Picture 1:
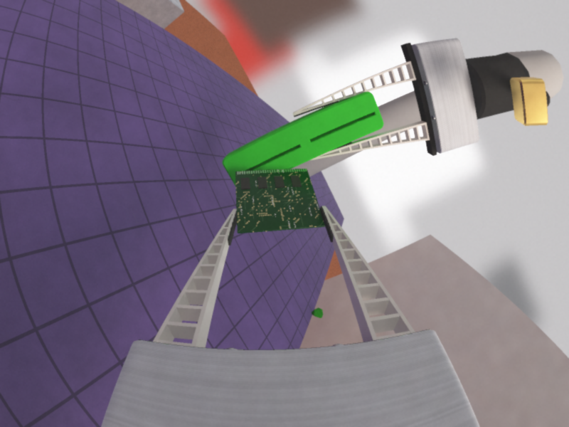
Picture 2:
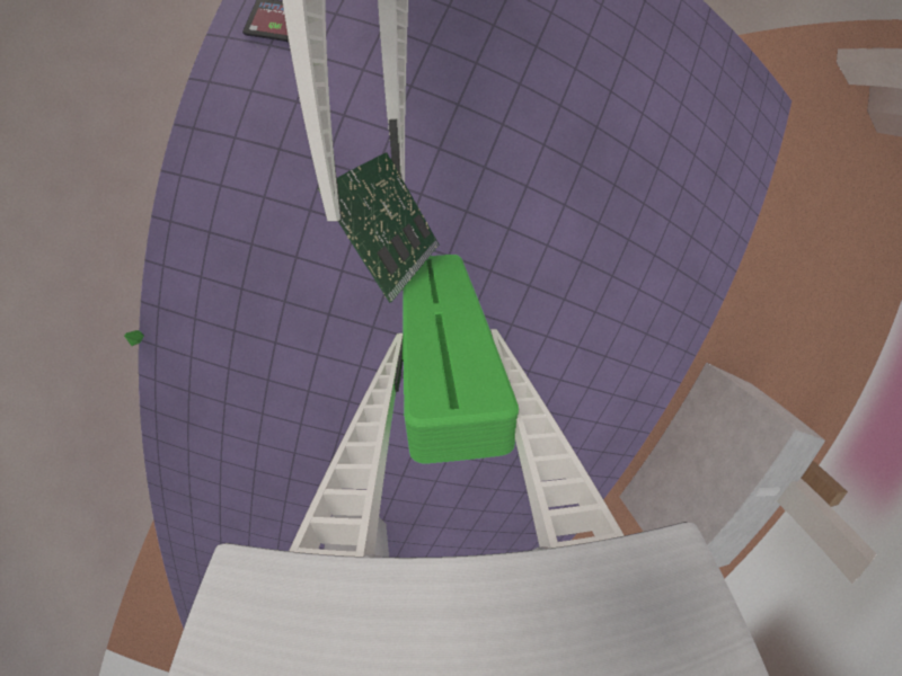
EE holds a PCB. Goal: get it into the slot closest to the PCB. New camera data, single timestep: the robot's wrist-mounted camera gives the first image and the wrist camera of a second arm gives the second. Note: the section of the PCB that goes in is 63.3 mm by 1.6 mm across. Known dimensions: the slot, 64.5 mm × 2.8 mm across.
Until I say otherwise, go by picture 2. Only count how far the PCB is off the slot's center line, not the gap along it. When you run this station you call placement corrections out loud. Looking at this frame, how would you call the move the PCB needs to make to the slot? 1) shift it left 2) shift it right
2

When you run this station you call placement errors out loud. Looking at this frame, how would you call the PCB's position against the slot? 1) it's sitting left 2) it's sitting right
1

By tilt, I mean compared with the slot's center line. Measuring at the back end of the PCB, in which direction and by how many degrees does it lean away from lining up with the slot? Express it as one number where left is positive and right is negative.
+26°

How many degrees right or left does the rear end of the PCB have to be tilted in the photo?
26° right.

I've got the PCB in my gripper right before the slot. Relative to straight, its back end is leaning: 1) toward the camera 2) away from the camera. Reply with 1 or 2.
2

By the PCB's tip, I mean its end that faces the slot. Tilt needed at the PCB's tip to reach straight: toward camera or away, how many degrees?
Away, 4°

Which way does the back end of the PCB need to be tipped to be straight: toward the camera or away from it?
The back end needs to be tipped toward the camera.
